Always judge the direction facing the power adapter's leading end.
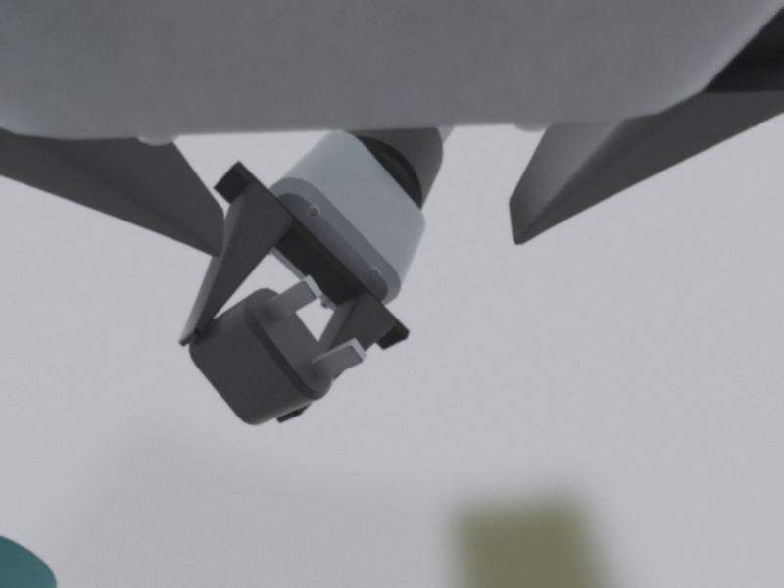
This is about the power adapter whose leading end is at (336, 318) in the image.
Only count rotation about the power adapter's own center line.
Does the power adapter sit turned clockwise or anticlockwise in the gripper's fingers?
Clockwise
